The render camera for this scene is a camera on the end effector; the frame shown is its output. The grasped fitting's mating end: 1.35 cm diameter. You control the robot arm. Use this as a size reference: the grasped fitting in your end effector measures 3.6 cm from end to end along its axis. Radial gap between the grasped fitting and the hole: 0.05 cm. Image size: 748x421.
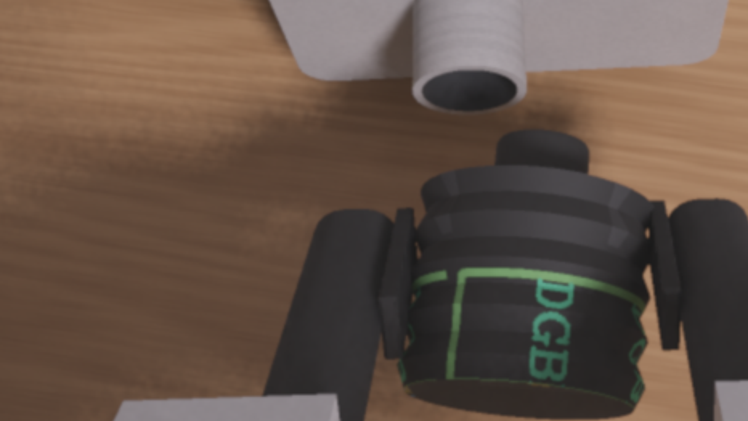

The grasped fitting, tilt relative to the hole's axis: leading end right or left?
Right
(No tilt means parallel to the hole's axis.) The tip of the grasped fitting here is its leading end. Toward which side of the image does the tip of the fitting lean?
Right
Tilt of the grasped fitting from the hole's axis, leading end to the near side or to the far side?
Near side
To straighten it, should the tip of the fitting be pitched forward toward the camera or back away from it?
The tip should be pitched back away from the camera.
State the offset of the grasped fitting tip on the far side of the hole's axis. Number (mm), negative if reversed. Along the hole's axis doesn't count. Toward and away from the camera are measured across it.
-6.0
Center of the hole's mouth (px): (469, 91)
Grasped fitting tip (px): (543, 145)
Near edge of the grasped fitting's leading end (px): (544, 129)
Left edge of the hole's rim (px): (421, 92)
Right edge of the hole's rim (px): (517, 89)
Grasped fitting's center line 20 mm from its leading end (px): (530, 281)
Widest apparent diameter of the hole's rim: 96 px
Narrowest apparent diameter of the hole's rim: 42 px
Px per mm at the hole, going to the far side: 2.9
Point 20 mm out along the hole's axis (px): (471, 215)
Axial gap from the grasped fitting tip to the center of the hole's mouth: 11.9 mm
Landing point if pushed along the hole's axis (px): (540, 71)
